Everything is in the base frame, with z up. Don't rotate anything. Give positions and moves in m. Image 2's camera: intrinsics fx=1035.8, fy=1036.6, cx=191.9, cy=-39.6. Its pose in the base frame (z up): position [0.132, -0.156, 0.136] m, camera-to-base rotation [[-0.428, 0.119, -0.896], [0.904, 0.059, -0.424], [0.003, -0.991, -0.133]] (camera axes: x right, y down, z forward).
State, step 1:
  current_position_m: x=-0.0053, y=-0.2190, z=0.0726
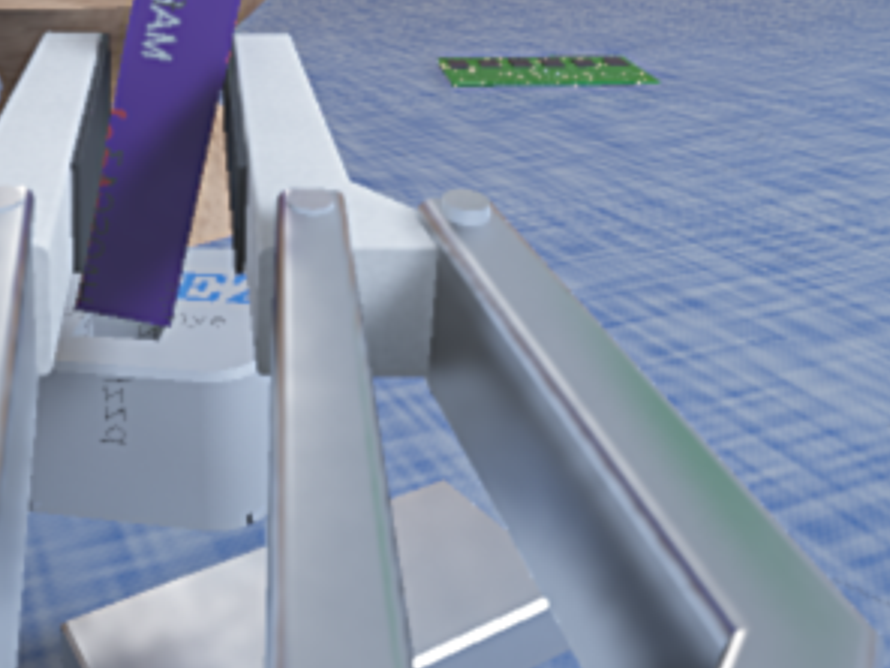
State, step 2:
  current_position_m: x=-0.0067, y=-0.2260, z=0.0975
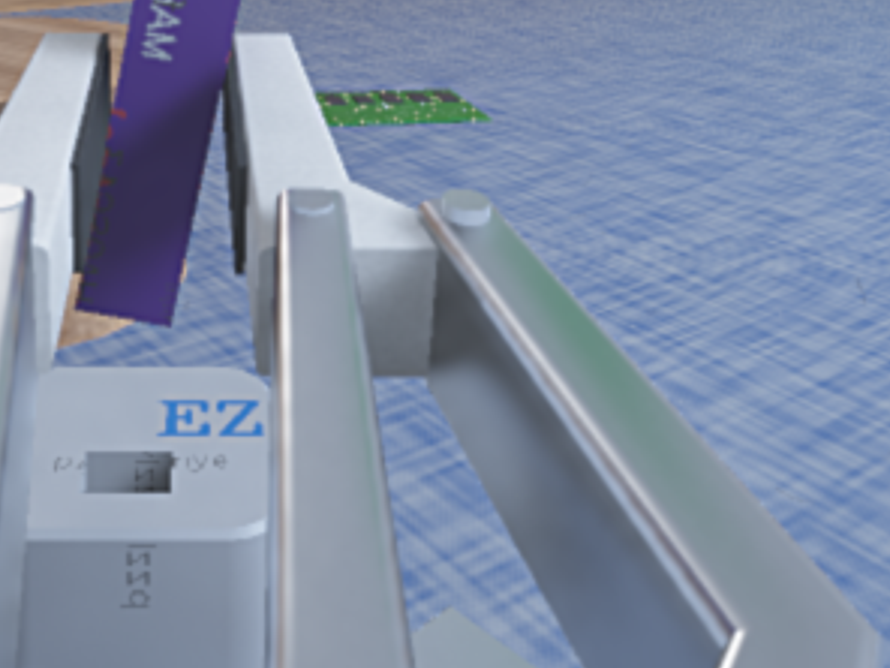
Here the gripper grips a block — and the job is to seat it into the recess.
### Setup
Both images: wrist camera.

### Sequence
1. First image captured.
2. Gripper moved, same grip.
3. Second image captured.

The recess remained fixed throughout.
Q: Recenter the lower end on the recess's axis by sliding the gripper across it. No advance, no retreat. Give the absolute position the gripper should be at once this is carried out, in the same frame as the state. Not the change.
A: x=-0.0194, y=-0.2329, z=0.0975
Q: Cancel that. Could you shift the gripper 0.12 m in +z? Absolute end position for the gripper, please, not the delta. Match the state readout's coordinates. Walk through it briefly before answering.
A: Now at x=-0.0067, y=-0.2260, z=0.0975
Move by x=0.0000, y=0.0000, z=0.1200
x: -0.0067 + 0.0000 = -0.0067
y: -0.2260 + 0.0000 = -0.2260
z: 0.0975 + 0.1200 = 0.2175
Final answer: x=-0.0067, y=-0.2260, z=0.2175
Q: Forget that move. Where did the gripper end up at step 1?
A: x=-0.0053, y=-0.2190, z=0.0726
